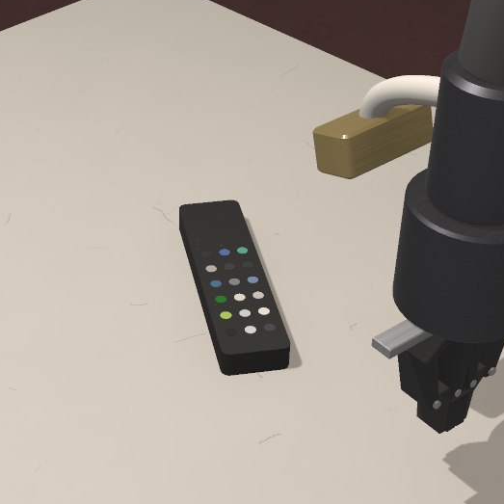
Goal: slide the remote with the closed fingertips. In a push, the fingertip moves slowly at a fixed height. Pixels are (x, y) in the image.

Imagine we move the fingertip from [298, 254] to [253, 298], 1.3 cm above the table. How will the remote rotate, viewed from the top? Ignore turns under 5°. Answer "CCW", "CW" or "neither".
CW
